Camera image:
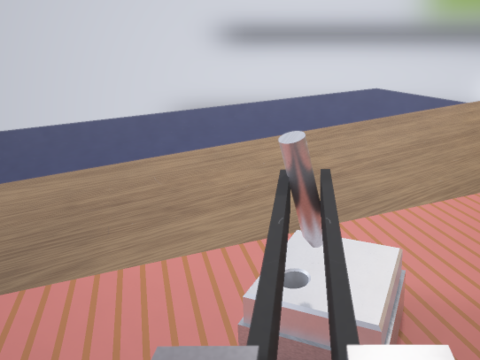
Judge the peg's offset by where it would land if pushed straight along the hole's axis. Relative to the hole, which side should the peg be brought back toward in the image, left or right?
Left
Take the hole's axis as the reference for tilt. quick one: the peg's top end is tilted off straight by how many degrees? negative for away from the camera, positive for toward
+10°
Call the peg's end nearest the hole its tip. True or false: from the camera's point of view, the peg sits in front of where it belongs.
True
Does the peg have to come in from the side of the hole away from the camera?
No
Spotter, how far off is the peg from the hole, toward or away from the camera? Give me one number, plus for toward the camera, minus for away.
+3 mm
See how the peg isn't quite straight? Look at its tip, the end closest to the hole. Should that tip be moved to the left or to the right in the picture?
Left
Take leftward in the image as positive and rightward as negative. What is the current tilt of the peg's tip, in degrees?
-11°
